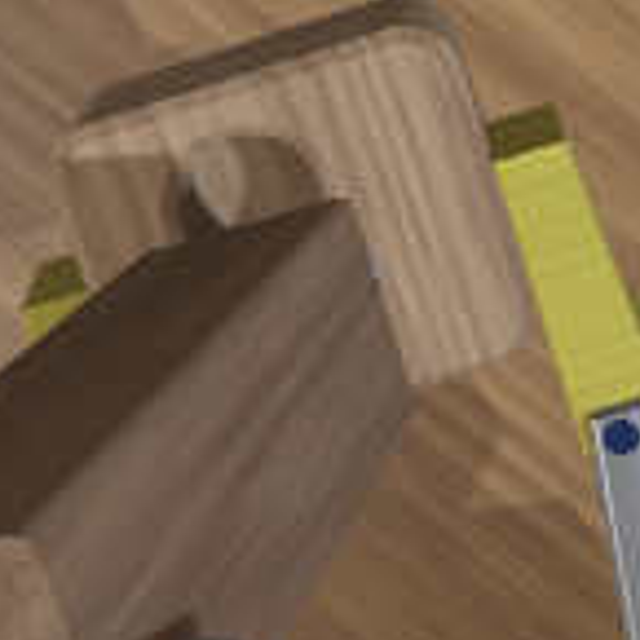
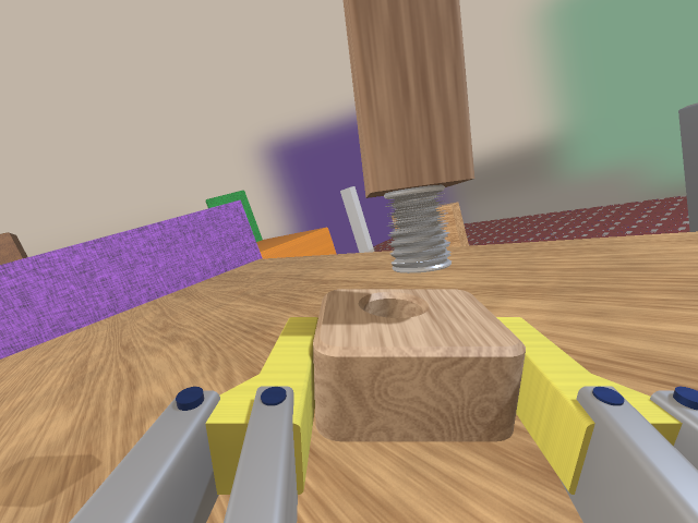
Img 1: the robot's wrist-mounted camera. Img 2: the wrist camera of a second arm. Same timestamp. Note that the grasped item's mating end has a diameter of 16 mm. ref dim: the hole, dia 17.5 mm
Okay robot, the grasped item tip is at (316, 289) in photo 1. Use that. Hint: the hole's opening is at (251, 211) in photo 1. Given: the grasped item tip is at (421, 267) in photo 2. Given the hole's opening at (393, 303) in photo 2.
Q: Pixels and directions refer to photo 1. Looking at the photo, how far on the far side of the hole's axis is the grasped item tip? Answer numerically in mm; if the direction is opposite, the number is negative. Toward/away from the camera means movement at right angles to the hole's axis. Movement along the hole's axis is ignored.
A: 4
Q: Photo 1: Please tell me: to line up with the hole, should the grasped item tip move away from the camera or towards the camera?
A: Towards
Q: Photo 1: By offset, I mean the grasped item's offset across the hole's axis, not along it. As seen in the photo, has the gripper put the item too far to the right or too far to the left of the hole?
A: It has put it too far to the right.
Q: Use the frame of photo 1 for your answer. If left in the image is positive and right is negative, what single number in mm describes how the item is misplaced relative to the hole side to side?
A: -9 mm
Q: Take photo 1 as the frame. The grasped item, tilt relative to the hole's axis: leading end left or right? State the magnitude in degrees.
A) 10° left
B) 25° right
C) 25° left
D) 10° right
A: D
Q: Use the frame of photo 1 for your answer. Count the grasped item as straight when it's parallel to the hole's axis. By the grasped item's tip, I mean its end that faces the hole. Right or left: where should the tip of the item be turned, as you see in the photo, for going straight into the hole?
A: left
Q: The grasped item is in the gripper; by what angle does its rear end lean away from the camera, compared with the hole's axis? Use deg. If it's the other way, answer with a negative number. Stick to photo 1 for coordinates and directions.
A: -2
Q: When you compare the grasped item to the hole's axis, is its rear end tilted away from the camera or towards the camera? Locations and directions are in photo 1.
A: Towards
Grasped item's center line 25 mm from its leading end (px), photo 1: (266, 348)
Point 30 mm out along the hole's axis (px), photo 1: (231, 290)
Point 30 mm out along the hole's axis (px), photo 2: (397, 201)
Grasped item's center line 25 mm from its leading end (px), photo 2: (411, 171)
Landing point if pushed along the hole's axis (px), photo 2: (418, 313)
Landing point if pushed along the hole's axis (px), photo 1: (321, 255)
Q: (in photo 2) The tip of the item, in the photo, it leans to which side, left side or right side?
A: right
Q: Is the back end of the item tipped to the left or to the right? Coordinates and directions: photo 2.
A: left
